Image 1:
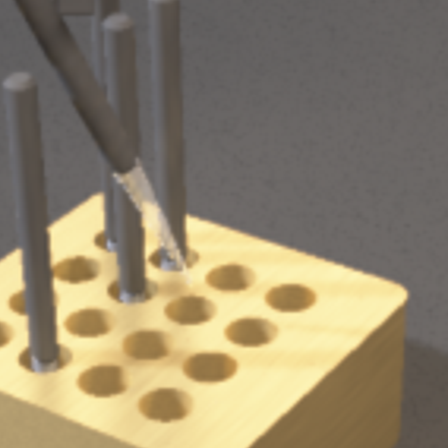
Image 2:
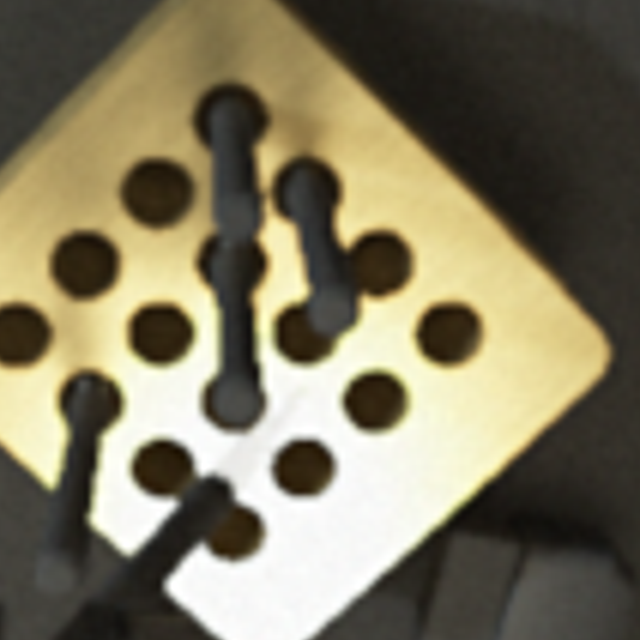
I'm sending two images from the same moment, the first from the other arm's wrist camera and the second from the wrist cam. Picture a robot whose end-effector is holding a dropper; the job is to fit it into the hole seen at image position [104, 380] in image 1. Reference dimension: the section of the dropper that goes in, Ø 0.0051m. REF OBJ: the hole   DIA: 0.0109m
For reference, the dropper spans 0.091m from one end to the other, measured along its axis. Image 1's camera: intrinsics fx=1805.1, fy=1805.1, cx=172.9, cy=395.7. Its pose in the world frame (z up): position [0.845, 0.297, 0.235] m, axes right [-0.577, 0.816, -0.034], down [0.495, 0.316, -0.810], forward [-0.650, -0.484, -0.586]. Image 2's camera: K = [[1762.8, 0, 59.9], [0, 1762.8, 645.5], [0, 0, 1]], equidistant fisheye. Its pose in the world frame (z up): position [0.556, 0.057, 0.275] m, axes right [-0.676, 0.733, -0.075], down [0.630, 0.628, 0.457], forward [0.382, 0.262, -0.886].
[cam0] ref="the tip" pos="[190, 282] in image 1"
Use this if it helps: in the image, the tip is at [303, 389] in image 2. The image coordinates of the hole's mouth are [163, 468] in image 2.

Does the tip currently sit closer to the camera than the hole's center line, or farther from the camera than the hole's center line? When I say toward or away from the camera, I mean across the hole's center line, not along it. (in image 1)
farther
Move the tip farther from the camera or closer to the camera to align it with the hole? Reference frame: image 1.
closer
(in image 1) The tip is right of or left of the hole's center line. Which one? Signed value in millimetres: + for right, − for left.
17.6
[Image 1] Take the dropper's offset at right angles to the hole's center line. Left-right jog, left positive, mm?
17.6 mm
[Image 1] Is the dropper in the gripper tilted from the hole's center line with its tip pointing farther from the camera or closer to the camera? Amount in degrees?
farther, 9°
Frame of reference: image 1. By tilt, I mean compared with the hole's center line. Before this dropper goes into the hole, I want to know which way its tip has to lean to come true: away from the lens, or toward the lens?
Toward the lens
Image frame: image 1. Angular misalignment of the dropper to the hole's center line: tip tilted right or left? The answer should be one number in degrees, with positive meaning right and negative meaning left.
21
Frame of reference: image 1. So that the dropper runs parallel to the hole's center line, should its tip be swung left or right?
left
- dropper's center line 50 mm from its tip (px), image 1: [83, 89]
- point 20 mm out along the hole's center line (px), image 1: [98, 292]
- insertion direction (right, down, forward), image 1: [0.03, 0.81, 0.59]
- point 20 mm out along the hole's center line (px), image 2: [160, 522]
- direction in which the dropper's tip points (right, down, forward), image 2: [0.44, -0.50, 0.74]
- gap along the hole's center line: 9.7 mm
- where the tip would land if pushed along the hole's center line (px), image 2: [300, 367]
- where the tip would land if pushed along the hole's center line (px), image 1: [192, 324]
